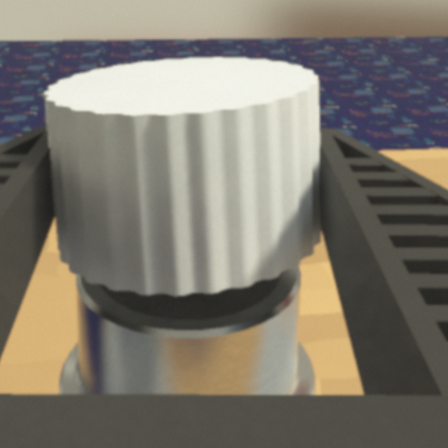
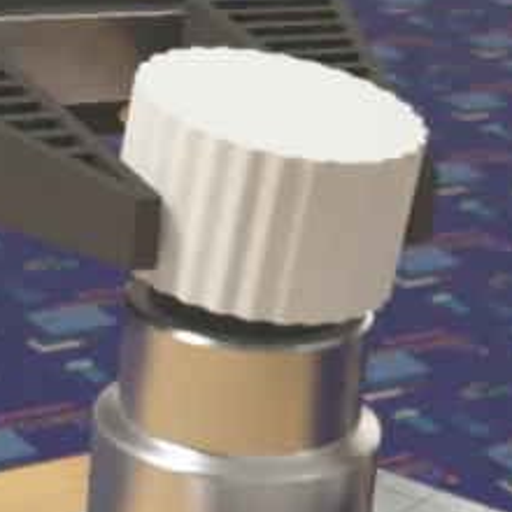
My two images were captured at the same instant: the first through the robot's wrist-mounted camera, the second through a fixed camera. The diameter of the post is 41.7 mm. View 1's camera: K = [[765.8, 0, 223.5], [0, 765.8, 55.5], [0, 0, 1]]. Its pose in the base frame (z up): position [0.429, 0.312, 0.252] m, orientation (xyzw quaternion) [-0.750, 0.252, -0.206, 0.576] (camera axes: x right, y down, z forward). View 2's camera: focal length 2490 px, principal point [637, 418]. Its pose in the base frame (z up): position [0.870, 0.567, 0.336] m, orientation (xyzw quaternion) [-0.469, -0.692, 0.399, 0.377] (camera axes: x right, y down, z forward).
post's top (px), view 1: [189, 266]
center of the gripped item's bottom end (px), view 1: [190, 233]
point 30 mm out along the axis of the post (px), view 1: [190, 113]
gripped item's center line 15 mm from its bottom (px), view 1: [186, 154]
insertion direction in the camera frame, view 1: [-0.02, 0.97, 0.25]
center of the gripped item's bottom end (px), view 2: [251, 260]
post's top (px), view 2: [249, 298]
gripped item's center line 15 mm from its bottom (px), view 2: [267, 178]
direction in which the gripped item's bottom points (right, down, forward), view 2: [-0.25, 0.87, 0.42]
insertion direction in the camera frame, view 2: [-0.15, 0.91, 0.40]
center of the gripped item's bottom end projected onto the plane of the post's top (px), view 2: [247, 298]
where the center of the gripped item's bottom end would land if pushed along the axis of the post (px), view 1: [190, 267]
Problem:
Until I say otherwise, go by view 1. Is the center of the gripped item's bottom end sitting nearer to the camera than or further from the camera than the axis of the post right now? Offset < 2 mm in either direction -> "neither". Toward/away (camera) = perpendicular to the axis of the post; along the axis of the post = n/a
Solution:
neither
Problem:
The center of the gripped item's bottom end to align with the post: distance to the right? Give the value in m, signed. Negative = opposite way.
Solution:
0.000
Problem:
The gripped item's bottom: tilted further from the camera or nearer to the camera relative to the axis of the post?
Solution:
nearer
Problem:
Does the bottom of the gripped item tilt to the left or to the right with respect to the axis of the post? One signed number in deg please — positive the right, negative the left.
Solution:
+4
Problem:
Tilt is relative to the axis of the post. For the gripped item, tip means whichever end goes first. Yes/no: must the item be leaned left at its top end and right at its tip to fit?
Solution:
no
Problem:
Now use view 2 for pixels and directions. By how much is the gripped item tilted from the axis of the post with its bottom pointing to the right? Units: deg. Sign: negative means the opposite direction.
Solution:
-6
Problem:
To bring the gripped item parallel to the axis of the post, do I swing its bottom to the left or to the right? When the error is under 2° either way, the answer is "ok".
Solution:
right
